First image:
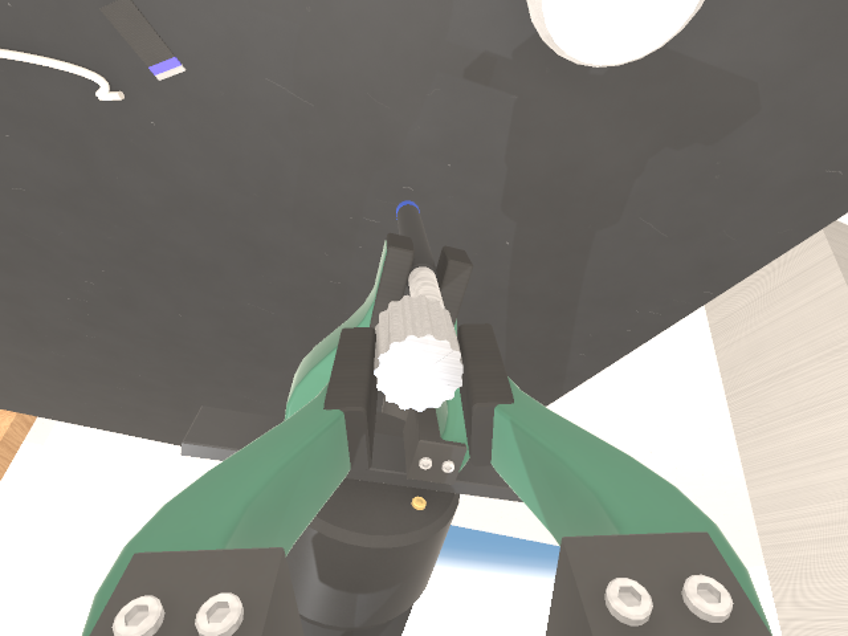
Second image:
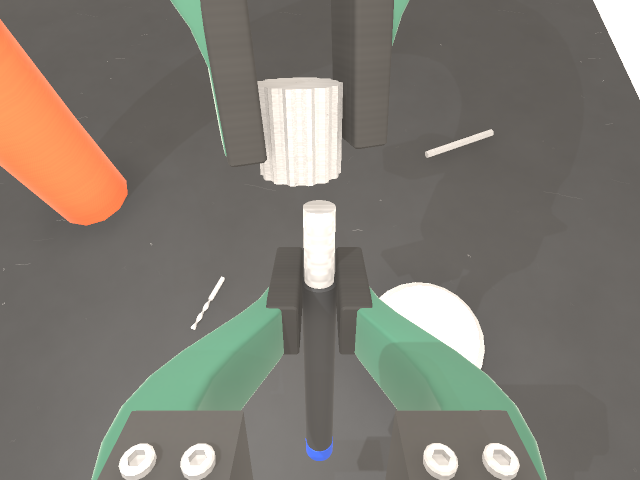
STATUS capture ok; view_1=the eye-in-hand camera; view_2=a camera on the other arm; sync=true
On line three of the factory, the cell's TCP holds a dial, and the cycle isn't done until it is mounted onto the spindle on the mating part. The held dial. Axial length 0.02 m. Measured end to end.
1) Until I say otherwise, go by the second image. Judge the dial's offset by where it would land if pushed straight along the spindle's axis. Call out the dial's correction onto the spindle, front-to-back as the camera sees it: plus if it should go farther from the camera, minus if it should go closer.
+1.0 mm
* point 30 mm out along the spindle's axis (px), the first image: (442, 374)
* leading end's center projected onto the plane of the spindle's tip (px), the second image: (301, 208)
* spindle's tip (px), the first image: (429, 312)
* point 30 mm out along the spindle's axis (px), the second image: (319, 81)
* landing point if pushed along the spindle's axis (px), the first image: (412, 312)
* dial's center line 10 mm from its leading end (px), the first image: (417, 350)
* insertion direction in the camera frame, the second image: [0.00, 0.87, 0.50]
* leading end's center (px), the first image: (414, 330)
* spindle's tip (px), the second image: (319, 206)
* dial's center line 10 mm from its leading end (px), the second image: (299, 129)
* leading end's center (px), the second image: (300, 171)
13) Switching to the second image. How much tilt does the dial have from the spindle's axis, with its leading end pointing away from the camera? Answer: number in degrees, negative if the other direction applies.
0
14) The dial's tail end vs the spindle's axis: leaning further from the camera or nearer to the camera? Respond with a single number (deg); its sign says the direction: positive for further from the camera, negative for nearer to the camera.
0
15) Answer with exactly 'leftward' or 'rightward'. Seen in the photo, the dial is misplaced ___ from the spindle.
leftward
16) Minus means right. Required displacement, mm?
-4.5 mm
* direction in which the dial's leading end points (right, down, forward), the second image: [0.01, 0.87, 0.50]
